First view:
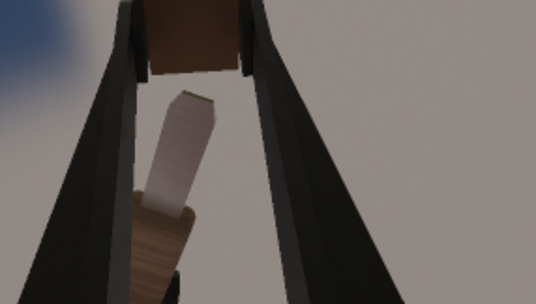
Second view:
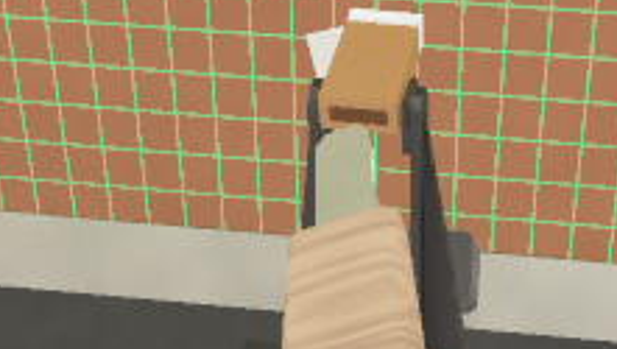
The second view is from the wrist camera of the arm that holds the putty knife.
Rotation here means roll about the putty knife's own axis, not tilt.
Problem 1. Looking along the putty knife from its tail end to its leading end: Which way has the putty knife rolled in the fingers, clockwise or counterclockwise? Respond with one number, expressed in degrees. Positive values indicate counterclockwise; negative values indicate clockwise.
17

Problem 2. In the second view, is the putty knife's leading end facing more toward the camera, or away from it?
Away

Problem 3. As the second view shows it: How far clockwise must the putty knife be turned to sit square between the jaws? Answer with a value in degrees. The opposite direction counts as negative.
17

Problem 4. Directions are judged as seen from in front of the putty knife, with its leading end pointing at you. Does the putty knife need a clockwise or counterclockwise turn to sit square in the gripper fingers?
Counterclockwise

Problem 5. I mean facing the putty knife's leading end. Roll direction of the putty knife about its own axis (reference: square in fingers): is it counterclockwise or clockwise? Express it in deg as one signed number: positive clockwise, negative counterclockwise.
17
